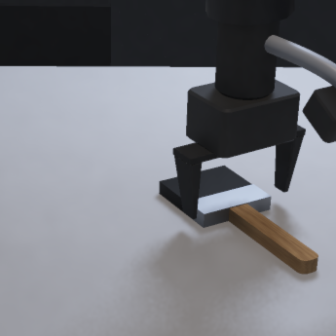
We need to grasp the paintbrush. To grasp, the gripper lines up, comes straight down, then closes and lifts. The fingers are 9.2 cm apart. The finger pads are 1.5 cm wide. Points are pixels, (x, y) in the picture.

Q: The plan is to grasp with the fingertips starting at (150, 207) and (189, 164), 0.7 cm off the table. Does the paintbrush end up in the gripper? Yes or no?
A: No
